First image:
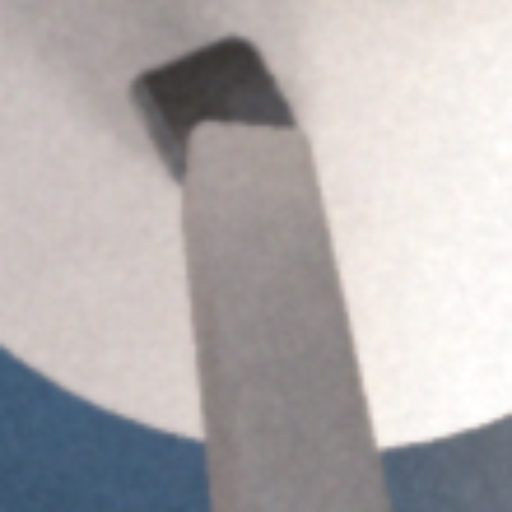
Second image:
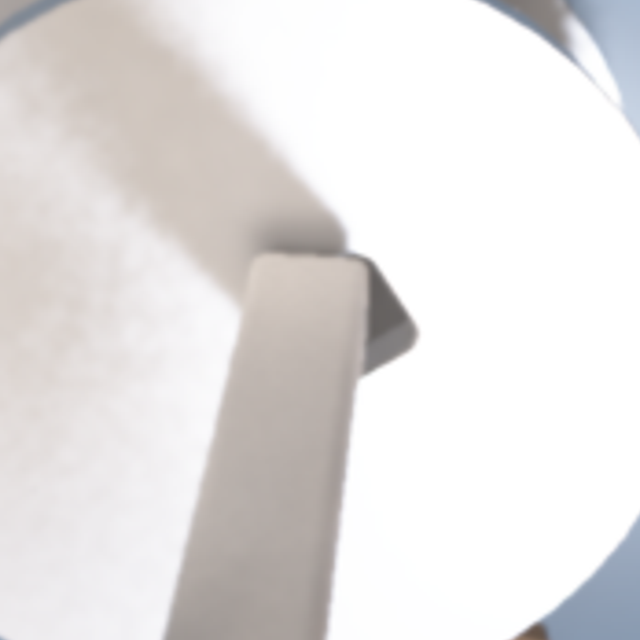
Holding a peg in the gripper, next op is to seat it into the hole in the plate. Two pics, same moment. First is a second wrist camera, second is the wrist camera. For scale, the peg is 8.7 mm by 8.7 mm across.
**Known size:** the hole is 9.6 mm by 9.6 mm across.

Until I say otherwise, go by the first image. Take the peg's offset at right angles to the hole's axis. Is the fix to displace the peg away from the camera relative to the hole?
No
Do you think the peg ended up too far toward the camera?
No
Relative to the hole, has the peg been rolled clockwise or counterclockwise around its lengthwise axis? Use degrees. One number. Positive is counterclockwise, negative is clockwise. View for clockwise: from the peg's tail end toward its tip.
-33
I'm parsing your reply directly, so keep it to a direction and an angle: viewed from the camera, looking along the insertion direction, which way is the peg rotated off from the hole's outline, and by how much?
clockwise 33°
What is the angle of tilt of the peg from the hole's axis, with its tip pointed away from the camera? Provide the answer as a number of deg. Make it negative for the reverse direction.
-1
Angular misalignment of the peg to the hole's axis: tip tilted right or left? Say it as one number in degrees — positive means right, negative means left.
-8
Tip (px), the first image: x=244, y=178
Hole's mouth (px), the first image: x=215, y=115
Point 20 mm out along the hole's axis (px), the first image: x=195, y=248
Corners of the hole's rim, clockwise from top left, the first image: x=126, y=85, x=245, y=34, x=302, y=145, x=186, y=192
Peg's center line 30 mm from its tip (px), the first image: x=283, y=420
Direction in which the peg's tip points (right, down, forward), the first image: [-0.13, -0.57, 0.81]
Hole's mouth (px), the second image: x=340, y=325
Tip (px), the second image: x=308, y=308
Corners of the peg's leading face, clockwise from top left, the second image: x=252, y=252, x=369, y=259, x=363, y=363, x=249, y=355
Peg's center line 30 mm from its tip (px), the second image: x=269, y=525
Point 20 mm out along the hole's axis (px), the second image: x=360, y=464
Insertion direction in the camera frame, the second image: [0.00, -0.54, 0.84]
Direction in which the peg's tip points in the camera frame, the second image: [0.14, -0.52, 0.84]
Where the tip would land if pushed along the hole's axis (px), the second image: x=306, y=289
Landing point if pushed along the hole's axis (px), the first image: x=247, y=158
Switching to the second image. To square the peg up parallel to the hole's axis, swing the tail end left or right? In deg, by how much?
Right, 8 deg
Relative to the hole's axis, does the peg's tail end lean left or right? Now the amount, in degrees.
Left, 8 deg
